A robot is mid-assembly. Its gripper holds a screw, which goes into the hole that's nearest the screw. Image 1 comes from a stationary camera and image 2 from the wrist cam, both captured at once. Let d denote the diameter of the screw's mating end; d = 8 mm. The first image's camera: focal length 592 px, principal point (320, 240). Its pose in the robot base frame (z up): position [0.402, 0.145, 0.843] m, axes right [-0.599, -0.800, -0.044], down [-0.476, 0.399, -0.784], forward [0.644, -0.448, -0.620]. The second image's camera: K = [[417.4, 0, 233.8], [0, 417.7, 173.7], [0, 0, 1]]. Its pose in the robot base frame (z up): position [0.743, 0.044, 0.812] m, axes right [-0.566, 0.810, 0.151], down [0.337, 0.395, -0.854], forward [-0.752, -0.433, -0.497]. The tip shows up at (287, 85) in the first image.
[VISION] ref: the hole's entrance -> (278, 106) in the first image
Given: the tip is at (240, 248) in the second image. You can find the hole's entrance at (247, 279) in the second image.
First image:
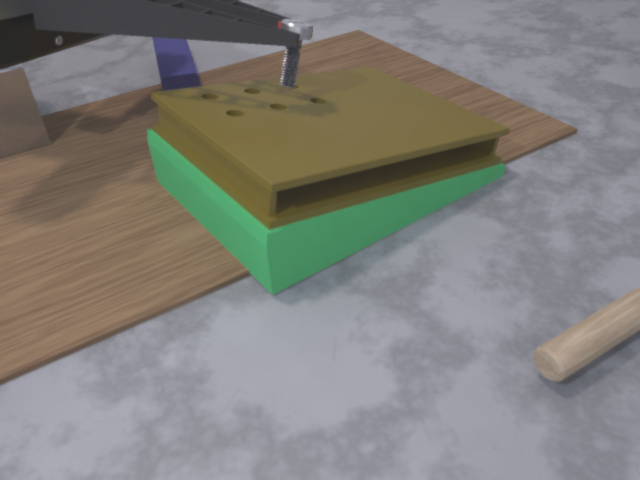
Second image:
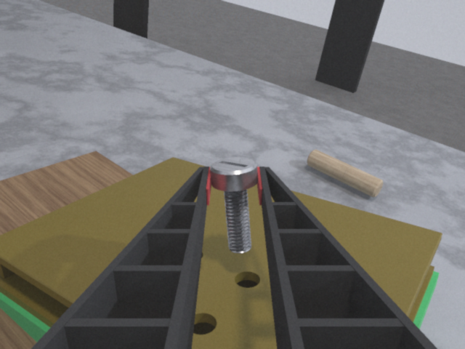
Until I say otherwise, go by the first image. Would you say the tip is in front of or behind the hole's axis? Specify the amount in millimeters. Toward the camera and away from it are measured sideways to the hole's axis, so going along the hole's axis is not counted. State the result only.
behind, 1 mm

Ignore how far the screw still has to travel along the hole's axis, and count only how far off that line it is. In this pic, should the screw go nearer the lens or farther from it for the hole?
Nearer

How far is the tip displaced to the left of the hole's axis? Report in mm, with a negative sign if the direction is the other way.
-4

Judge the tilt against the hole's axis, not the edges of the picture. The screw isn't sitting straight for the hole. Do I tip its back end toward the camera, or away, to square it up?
Toward

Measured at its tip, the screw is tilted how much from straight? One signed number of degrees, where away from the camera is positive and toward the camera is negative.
-3°

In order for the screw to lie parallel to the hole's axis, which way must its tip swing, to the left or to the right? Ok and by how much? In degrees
right, 5 degrees

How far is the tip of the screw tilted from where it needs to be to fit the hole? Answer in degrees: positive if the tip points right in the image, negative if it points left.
-5°
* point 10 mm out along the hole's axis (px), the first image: (279, 87)
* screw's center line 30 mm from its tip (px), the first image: (297, 24)
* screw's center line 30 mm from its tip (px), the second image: (233, 166)
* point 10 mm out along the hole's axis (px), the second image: (247, 255)
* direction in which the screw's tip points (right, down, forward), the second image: [0.08, 0.93, 0.35]
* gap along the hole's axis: 11 mm
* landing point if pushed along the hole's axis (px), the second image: (239, 273)
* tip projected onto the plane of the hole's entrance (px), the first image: (285, 106)
